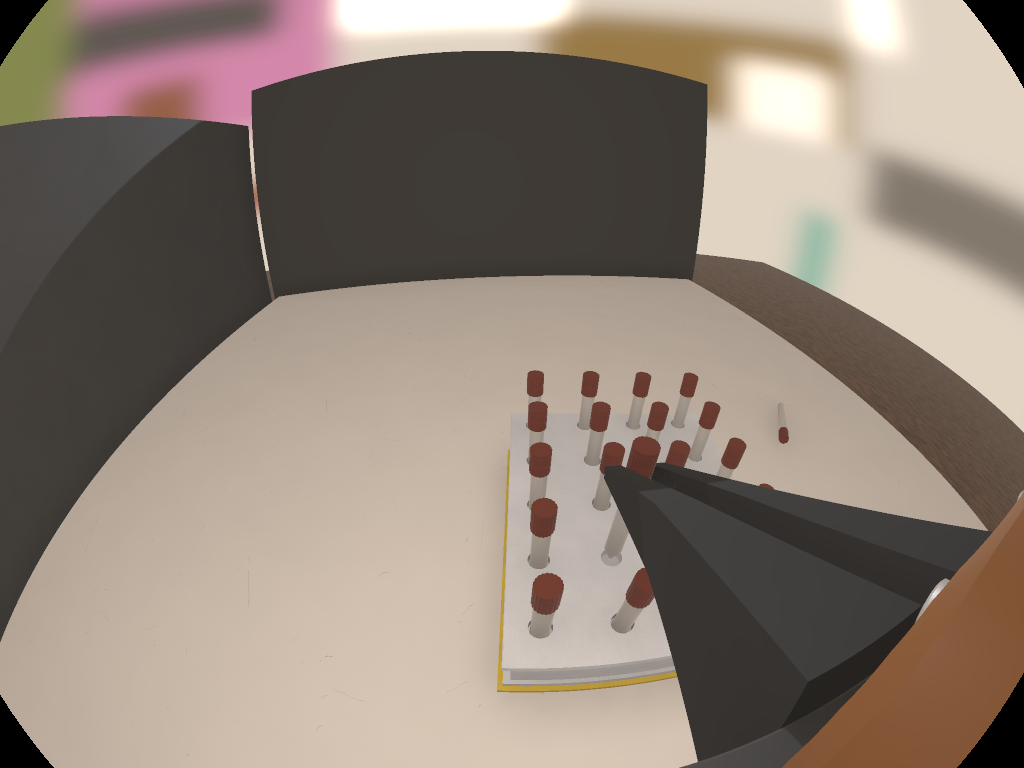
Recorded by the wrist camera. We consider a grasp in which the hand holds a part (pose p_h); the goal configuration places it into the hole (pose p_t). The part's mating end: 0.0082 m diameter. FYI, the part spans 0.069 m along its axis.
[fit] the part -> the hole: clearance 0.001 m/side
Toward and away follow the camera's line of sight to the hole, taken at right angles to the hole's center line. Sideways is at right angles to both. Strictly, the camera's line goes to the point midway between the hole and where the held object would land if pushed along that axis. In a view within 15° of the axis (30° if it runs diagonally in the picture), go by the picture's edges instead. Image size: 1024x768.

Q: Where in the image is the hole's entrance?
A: (611, 557)
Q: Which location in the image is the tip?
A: (610, 556)
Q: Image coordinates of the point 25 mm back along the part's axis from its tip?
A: (621, 525)
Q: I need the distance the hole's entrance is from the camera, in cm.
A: 18.1 cm
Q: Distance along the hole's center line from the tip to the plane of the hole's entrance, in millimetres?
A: 0.2 mm
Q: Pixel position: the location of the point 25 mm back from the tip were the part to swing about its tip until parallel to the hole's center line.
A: (621, 525)
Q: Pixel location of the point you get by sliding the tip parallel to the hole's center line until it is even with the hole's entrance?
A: (610, 556)
